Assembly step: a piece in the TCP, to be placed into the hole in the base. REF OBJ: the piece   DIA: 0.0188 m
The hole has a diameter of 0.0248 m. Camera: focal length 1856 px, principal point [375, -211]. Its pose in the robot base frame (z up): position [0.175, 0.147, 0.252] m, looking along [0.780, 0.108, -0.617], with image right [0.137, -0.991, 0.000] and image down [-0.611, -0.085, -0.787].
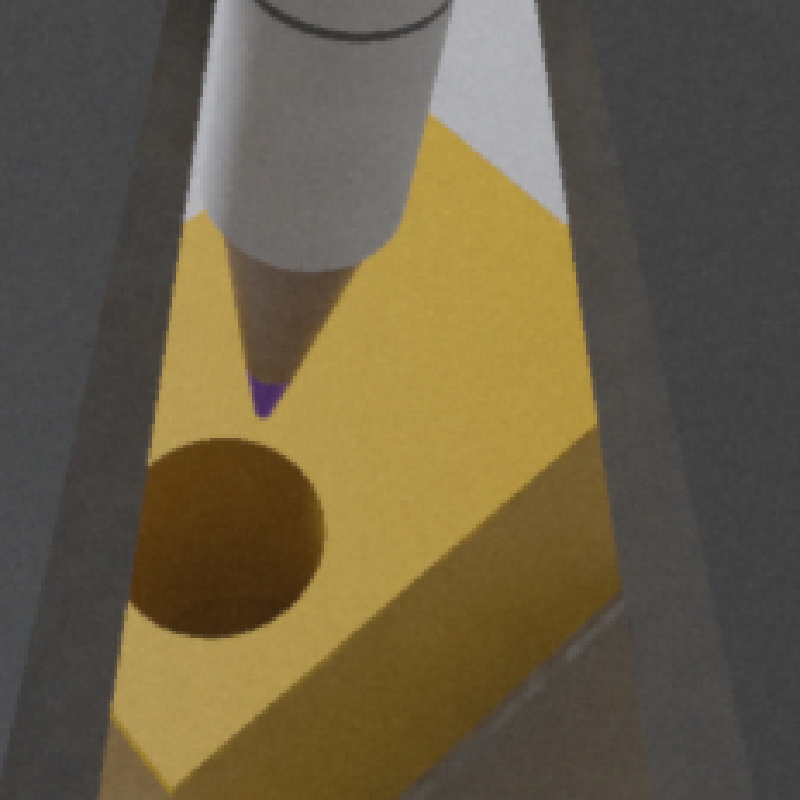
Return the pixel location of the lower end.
[263, 410]

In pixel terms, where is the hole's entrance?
[217, 533]

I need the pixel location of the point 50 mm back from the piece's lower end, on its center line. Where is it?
[324, 76]

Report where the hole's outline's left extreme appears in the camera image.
[109, 547]

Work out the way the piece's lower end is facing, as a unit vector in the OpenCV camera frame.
[-0.14, 0.78, 0.61]

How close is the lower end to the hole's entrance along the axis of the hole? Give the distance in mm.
32.0 mm

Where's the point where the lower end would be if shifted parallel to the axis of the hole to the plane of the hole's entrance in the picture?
[273, 575]

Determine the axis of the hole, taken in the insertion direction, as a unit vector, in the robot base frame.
[0.00, 0.00, -1.00]

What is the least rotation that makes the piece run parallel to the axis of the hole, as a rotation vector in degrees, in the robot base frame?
[-8, -1, 0]

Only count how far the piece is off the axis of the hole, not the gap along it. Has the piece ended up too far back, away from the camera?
No

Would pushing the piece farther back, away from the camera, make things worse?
No

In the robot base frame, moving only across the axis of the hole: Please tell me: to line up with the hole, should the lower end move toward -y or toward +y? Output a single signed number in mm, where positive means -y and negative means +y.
-7.3

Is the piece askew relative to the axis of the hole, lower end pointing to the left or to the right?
Left

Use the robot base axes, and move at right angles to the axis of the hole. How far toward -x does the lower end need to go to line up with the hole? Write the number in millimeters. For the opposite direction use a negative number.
-4.1

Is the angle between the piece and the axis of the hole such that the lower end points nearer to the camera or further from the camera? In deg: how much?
Further, 1°

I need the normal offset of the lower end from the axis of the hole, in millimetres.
8.4 mm

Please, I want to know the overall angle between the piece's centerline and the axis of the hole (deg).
8°
